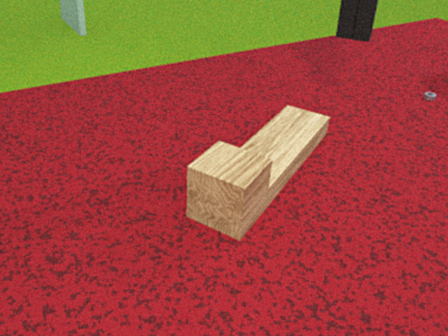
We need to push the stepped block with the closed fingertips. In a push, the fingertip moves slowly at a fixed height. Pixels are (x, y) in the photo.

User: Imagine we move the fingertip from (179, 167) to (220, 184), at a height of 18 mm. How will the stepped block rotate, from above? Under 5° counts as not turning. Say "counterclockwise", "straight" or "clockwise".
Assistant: counterclockwise
